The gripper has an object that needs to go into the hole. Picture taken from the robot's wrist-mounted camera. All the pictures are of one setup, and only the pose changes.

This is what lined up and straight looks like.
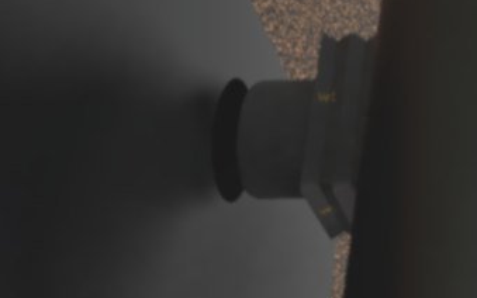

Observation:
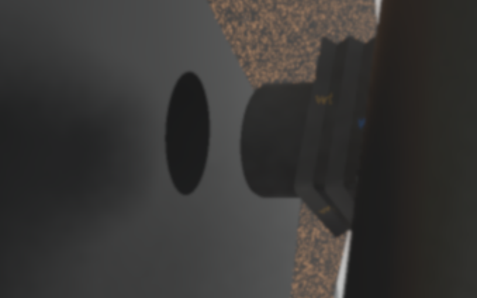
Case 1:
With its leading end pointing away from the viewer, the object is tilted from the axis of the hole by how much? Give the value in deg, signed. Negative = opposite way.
8
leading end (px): [263, 139]
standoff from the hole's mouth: 7.2 mm
